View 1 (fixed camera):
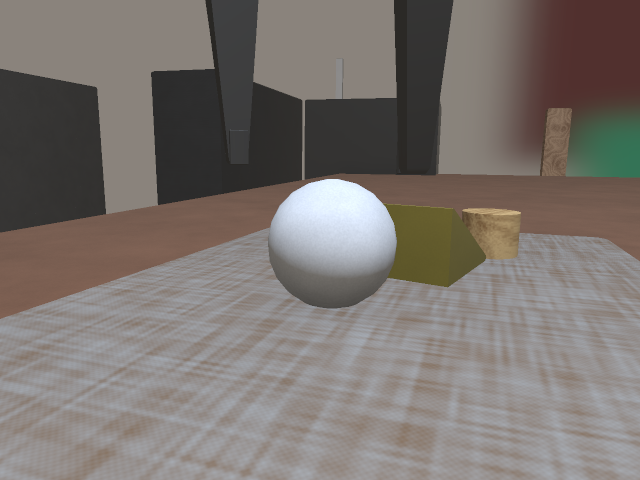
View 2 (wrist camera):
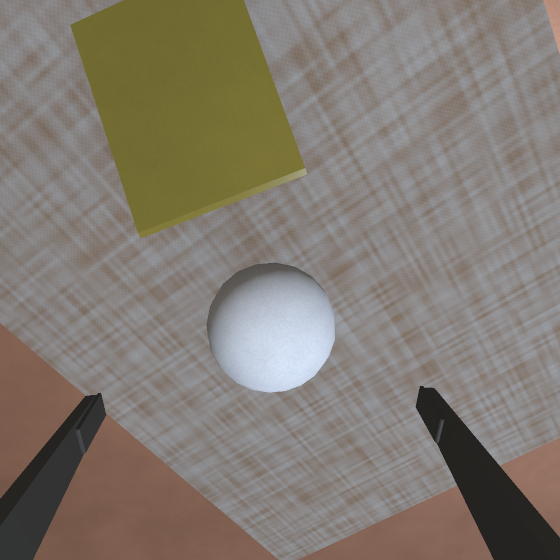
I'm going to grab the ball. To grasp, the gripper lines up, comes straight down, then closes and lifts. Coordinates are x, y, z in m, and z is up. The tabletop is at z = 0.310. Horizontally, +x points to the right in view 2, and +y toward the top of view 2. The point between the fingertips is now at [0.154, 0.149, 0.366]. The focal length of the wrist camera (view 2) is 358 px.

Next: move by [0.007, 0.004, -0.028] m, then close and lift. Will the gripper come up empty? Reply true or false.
false

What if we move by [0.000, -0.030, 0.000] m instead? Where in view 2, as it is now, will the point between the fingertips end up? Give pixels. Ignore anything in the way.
[265, 463]

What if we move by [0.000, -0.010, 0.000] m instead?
[264, 421]
